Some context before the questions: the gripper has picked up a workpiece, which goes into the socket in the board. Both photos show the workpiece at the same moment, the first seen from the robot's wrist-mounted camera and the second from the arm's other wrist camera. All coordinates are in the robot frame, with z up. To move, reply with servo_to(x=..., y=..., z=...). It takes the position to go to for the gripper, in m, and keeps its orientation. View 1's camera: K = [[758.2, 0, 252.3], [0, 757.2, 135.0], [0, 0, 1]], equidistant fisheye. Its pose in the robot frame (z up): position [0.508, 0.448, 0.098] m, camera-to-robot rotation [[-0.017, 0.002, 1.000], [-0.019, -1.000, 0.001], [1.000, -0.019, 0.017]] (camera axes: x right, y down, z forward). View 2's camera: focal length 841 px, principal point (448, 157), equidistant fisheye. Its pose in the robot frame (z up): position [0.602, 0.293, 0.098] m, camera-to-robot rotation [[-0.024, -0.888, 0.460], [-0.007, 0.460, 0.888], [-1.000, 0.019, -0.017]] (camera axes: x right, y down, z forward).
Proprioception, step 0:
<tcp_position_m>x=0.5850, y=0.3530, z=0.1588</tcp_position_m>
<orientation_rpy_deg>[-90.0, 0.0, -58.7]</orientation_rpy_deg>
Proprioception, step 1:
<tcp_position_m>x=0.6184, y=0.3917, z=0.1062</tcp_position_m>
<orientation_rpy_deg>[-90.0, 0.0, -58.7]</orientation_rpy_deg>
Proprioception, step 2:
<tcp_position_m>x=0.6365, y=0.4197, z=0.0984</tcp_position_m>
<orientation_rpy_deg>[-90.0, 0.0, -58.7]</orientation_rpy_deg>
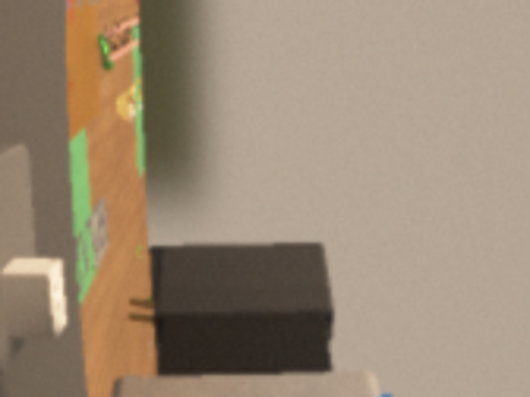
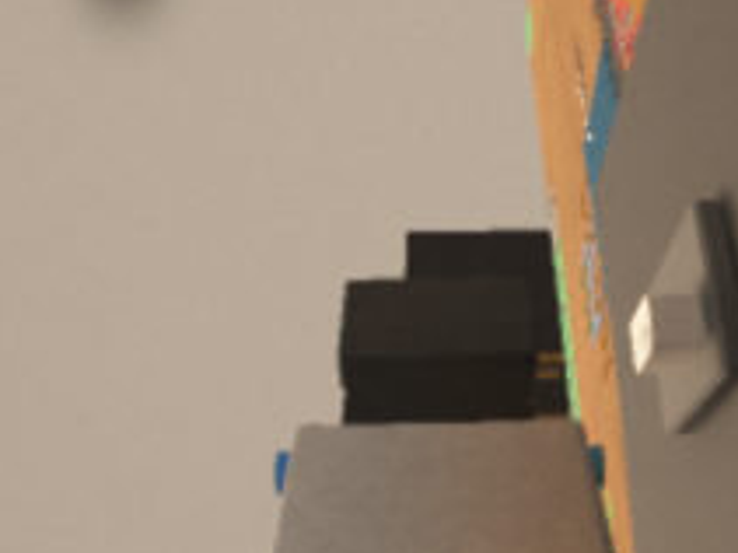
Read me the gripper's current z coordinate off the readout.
0.0984 m

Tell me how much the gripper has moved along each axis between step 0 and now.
x=0.0515, y=0.0667, z=-0.0604

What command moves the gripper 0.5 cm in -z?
servo_to(x=0.6365, y=0.4197, z=0.0934)
